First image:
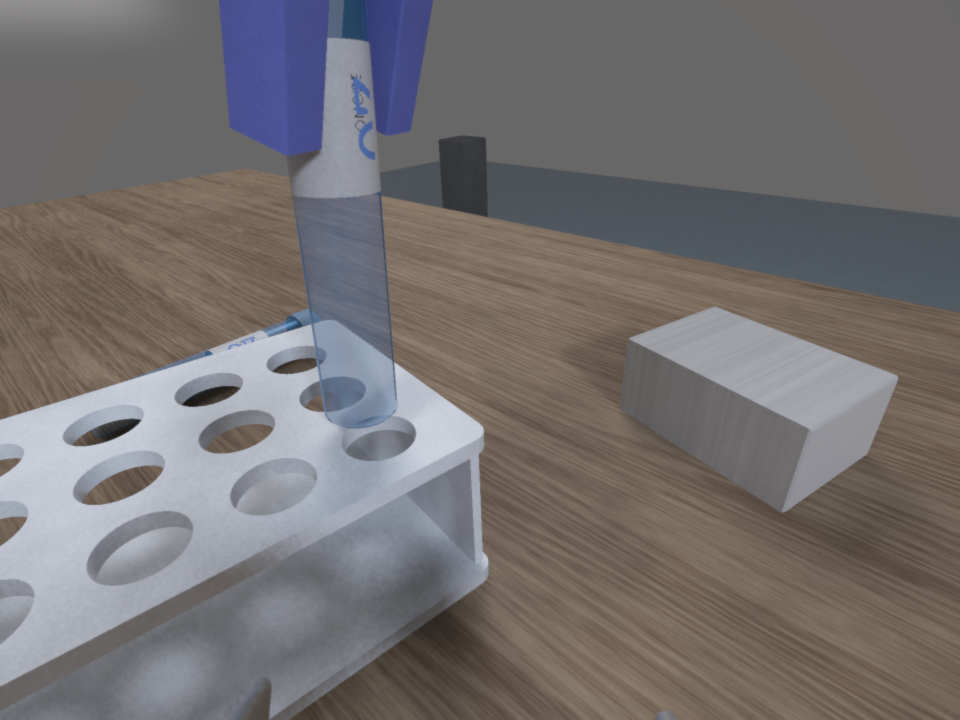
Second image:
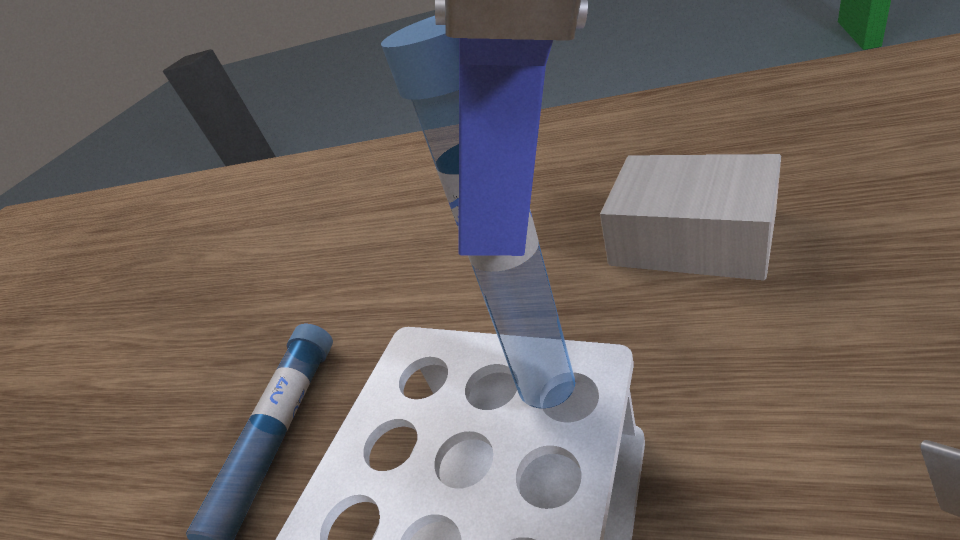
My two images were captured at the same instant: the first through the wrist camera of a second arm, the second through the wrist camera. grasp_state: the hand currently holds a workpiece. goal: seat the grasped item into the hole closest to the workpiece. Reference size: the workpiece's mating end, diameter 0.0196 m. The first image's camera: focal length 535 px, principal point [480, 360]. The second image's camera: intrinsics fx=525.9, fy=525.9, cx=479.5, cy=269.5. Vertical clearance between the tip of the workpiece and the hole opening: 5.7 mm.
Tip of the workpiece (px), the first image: [361, 410]
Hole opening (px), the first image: [379, 436]
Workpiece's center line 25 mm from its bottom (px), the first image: [352, 326]
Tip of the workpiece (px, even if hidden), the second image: [546, 386]
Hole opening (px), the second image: [568, 396]
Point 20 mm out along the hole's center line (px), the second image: [558, 359]
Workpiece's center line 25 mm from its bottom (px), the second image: [530, 334]
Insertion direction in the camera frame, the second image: [0.27, 0.74, 0.62]
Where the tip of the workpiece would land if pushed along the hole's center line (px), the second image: [549, 396]
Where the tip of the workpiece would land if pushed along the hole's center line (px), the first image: [364, 427]

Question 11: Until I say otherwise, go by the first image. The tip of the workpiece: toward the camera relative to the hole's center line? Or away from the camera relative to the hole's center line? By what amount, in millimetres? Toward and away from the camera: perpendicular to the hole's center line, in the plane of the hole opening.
5.5 mm away

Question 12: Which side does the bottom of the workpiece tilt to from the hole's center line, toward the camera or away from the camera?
Toward

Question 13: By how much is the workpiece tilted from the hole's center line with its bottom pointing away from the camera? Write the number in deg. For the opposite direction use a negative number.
-3

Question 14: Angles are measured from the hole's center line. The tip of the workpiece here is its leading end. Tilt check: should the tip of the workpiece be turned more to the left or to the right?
right

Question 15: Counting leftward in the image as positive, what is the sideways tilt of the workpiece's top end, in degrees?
-3°

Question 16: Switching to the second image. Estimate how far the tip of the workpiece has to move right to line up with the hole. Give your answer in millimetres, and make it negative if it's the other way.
+6.2

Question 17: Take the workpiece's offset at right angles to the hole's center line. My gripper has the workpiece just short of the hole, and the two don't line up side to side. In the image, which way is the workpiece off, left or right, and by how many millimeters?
Left, 6.2 mm

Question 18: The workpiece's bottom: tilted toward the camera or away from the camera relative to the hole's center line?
Toward

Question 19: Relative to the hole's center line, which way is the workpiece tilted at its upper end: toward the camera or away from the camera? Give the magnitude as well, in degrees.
4° away

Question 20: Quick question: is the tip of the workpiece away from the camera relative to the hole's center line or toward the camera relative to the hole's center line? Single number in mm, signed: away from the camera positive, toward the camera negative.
+2.1
